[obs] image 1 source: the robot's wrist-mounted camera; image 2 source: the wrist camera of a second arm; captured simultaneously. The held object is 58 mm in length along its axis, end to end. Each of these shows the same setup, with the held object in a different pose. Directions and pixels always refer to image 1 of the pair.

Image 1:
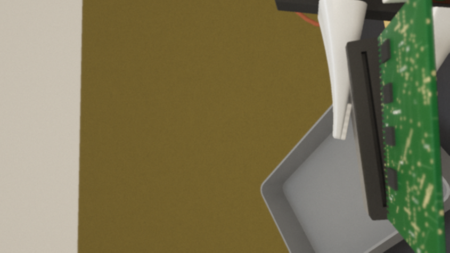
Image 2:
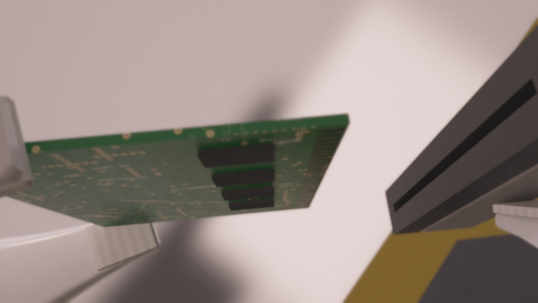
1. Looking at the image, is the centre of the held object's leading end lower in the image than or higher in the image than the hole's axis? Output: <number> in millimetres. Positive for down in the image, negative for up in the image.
0.0
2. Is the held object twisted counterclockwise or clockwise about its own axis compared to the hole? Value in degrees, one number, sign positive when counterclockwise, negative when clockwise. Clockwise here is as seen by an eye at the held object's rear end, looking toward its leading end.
-5

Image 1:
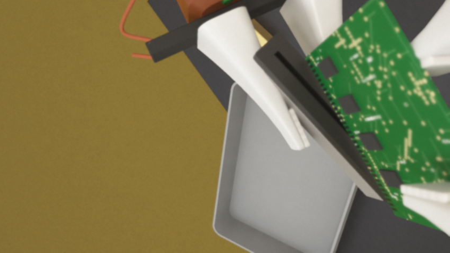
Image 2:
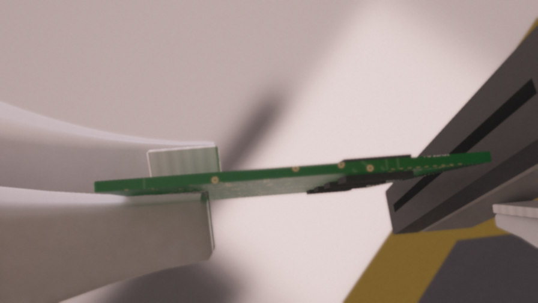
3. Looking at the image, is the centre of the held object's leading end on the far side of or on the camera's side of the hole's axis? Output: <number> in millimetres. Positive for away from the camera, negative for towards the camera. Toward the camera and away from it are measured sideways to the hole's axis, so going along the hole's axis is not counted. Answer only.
3.3
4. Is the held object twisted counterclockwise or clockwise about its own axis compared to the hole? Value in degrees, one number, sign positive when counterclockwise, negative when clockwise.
-14

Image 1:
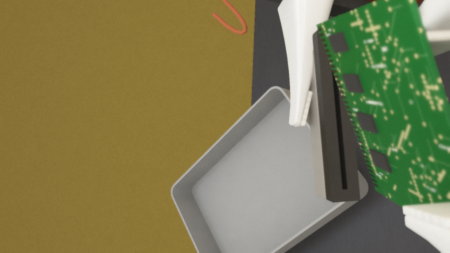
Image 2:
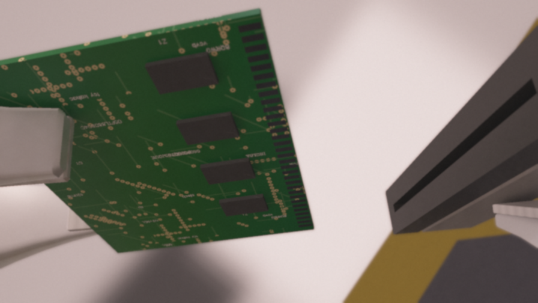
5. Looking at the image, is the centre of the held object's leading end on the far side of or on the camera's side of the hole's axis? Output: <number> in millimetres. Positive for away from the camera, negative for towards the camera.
-7.1
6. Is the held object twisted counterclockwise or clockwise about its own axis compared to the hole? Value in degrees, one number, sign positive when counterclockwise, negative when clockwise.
19
